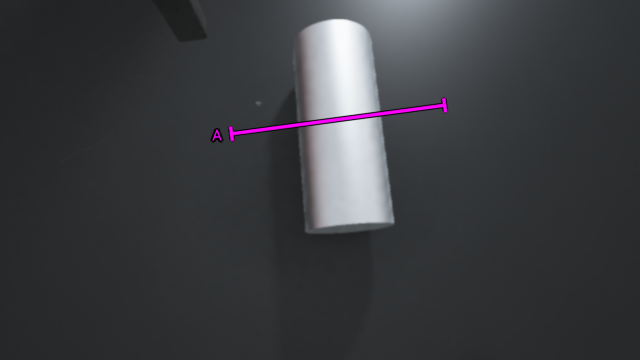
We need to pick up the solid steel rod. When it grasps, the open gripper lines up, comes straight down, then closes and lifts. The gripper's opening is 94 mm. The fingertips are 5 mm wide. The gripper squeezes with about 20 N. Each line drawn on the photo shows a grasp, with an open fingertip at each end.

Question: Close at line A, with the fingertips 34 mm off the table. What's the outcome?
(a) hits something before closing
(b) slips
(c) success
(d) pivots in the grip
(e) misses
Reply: b
